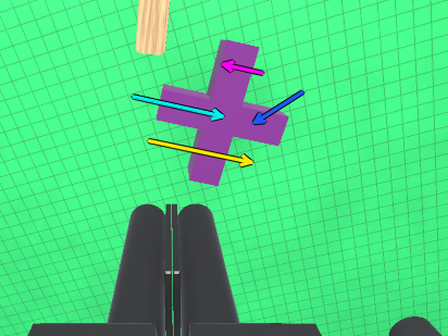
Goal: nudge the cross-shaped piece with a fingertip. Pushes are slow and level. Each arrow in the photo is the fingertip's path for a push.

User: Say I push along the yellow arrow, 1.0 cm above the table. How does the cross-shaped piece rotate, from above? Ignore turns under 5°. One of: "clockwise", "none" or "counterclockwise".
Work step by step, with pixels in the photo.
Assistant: The push goes from [149, 140] to [250, 162].
In the photo, it goes mostly right.
The center of mass is at [219, 114].
The push's line passes below the center of mass.
Pushing right, below the center of mass, turns it counterclockwise.
Answer: counterclockwise
